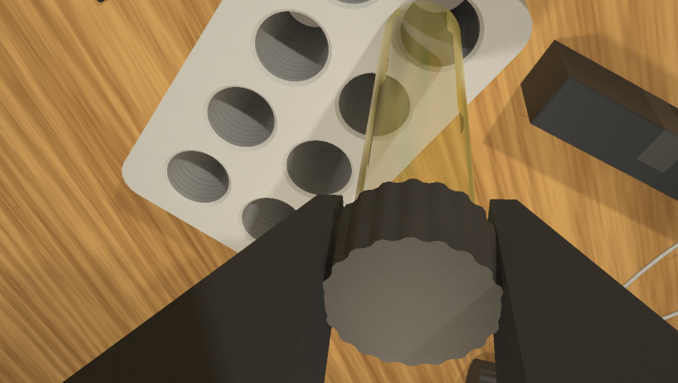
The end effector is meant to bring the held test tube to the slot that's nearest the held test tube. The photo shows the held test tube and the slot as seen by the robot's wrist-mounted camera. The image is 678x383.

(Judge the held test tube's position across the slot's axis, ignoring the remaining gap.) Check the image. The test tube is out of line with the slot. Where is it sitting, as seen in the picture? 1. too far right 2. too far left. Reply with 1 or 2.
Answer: 2
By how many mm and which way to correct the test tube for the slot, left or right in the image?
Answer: 5 mm right
